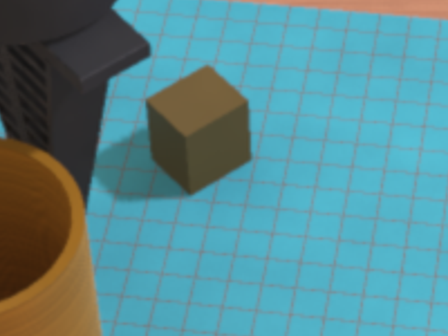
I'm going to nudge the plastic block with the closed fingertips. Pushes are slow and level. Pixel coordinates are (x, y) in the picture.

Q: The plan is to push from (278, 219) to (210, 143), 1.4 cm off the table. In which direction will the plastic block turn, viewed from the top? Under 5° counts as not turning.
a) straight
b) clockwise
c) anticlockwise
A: a
